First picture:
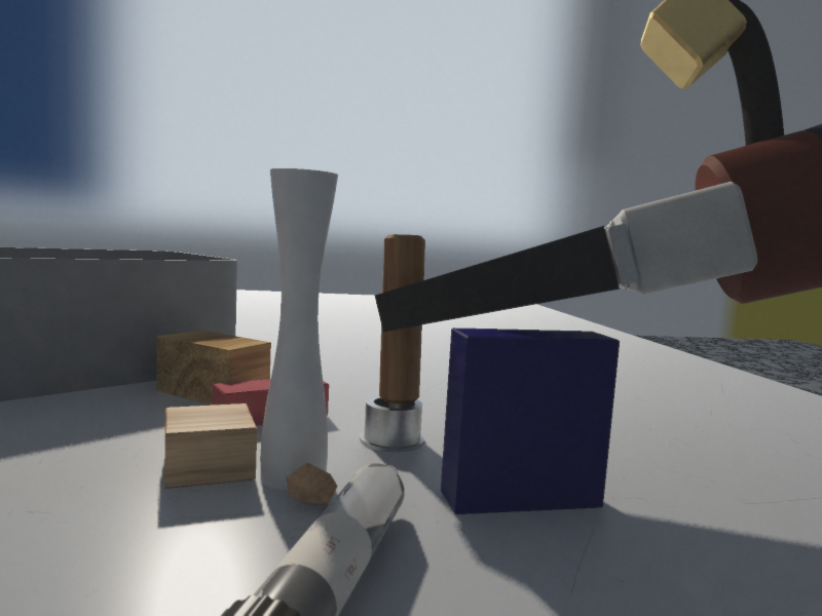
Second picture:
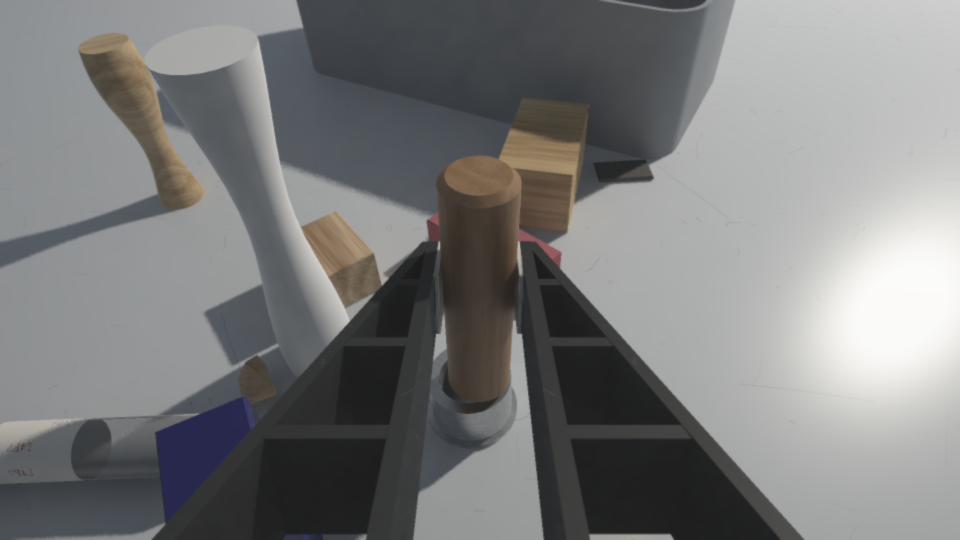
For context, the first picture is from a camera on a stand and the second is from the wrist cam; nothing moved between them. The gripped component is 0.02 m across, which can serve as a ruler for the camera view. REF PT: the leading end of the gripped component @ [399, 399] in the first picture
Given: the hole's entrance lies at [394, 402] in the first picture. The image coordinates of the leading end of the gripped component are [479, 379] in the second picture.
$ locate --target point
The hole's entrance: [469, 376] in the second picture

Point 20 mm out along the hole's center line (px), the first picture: [396, 362]
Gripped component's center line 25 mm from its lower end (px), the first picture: [400, 349]
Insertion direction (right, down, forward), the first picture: [-0.06, 0.99, 0.12]
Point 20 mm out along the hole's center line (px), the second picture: [465, 339]
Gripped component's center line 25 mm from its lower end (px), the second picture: [479, 330]
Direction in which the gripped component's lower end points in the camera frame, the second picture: [0.00, 0.72, 0.69]
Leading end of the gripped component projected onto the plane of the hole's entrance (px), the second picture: [479, 380]
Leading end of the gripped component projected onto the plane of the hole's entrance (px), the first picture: [399, 401]
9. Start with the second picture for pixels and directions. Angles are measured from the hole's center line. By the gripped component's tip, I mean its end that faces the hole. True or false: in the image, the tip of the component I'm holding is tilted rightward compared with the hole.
False
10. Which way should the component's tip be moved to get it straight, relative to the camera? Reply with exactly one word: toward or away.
away
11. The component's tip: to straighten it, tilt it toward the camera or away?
Away, by 2°.
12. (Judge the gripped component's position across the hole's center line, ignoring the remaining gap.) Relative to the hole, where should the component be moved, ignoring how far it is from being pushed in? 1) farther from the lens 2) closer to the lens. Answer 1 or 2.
1
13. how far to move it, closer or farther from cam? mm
farther, 1.8 mm
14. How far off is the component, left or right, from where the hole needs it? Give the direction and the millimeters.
3.1 mm right
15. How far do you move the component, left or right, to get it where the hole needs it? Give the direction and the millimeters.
3.1 mm left
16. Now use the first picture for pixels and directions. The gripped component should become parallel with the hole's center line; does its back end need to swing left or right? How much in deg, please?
1° right
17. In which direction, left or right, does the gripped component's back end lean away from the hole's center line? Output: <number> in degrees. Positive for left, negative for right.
1
